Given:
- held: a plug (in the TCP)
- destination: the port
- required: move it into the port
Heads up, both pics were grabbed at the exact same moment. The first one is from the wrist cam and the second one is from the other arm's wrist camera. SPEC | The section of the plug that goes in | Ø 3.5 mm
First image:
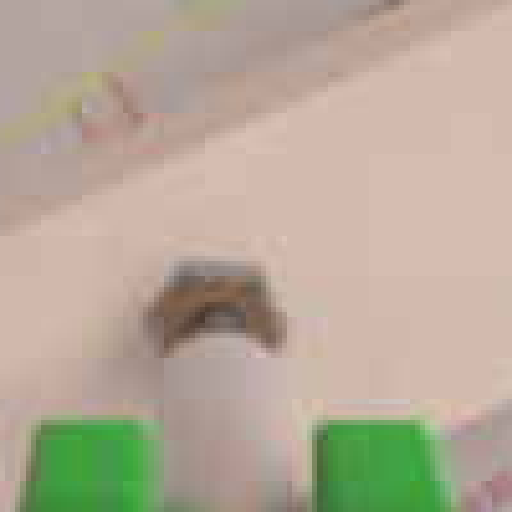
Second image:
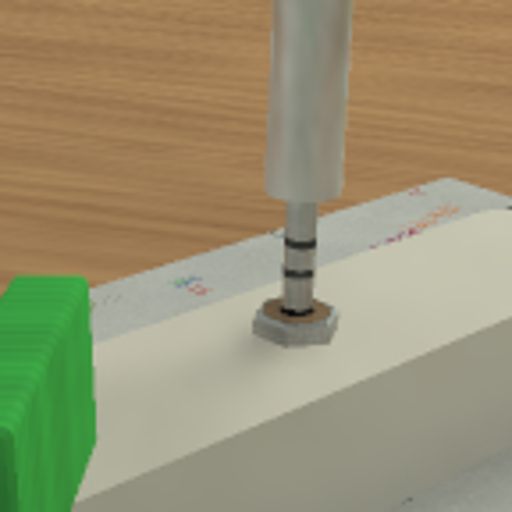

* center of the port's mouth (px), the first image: [216, 333]
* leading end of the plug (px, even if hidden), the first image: [217, 333]
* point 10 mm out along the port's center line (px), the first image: [218, 377]
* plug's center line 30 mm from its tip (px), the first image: [226, 483]
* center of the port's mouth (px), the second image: [296, 310]
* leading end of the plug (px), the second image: [296, 308]
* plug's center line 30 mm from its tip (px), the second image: [310, 46]
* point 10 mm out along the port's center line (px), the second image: [300, 226]
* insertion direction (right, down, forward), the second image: [-0.05, 0.93, 0.35]
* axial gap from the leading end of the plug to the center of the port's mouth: 0 mm
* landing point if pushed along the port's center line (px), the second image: [296, 310]
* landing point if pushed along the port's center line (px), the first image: [217, 333]
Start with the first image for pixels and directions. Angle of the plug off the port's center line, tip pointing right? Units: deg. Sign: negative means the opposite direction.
-0.4
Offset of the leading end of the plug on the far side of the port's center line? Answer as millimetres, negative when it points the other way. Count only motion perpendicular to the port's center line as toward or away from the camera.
0
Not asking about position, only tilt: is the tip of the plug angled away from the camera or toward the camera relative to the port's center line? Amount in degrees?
0.0°
